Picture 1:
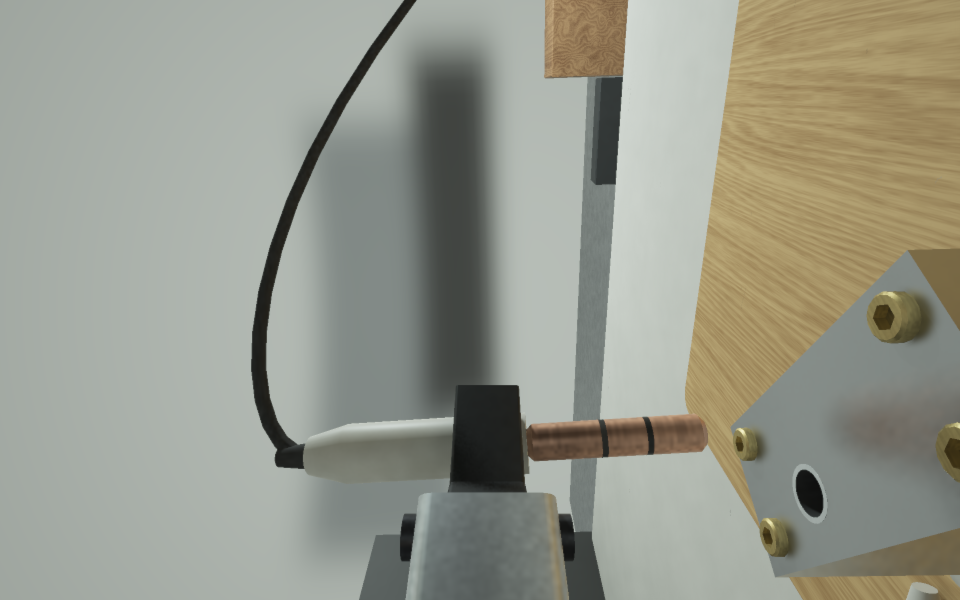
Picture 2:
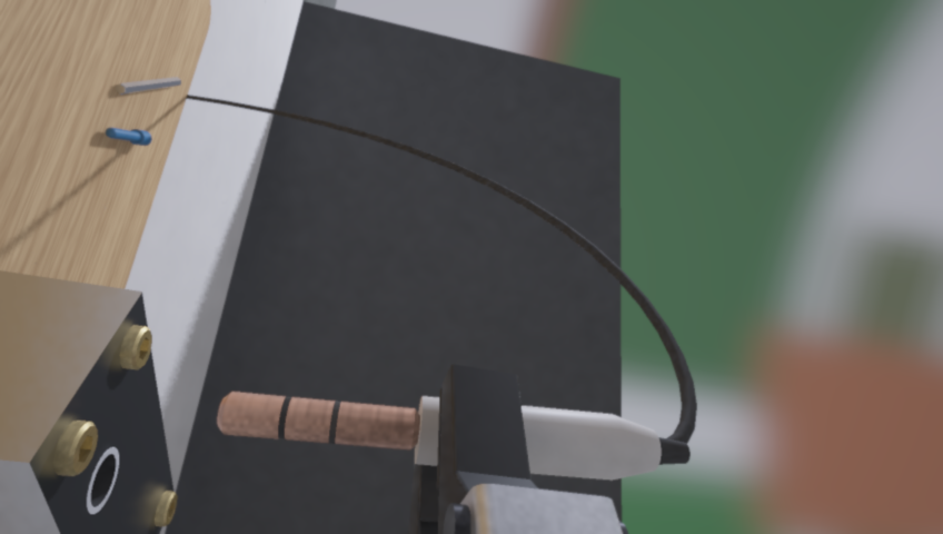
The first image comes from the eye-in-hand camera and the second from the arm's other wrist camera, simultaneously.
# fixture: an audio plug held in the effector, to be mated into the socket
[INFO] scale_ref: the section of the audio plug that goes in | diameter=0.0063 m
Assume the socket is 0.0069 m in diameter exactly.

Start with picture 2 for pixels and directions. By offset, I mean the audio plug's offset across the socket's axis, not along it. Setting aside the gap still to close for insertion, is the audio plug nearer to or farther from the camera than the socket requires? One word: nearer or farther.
farther
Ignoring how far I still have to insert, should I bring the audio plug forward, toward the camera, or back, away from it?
I should bring it forward.
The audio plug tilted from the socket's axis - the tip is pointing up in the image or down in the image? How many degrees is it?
down, 1.3°
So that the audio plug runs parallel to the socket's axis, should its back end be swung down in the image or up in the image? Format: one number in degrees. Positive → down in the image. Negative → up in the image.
1.3
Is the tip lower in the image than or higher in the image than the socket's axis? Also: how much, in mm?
higher, 11 mm
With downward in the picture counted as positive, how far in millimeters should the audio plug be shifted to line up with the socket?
+11 mm
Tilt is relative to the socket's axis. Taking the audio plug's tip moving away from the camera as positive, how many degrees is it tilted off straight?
3.9°
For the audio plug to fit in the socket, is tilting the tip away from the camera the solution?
No
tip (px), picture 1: (703, 432)
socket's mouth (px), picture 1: (809, 493)
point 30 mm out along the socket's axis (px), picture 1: (611, 496)
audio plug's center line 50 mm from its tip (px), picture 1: (414, 449)
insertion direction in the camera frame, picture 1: [1.00, -0.03, -0.02]
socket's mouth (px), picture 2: (103, 480)
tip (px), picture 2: (222, 412)
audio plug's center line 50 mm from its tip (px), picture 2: (541, 440)
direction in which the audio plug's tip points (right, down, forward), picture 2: [-0.99, -0.12, -0.11]
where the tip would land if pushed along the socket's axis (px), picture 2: (135, 402)
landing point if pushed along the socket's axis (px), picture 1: (776, 430)
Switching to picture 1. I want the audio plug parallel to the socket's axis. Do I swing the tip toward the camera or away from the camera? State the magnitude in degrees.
away, 3.6°
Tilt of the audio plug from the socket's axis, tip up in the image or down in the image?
up
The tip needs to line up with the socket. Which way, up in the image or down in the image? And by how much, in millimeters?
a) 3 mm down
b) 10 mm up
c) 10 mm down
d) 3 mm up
c
